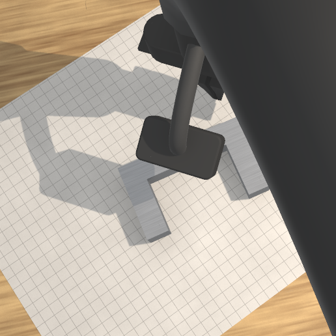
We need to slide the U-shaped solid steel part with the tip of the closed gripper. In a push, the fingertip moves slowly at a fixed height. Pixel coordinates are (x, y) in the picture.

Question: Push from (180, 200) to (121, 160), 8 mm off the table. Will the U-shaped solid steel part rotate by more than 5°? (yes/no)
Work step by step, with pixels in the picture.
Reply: In the picture, it goes mostly left.
The center of mass is at (190, 170).
The push's line passes below the center of mass.
Pushing left, below the center of mass, turns it clockwise.
Answer: yes
